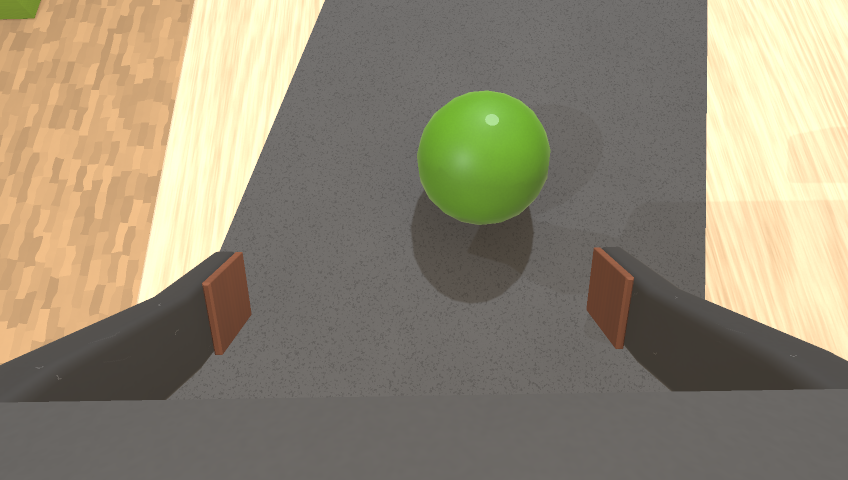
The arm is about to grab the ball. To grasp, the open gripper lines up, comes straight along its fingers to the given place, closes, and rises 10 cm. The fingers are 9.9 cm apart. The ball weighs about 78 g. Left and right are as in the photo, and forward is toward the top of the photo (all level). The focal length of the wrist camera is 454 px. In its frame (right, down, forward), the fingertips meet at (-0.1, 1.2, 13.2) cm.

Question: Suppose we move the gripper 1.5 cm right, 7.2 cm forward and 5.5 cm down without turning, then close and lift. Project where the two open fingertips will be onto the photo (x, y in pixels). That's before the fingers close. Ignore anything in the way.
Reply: (345, 164) and (559, 161)

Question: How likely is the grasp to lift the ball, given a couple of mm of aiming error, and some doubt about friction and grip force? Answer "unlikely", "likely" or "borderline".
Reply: likely
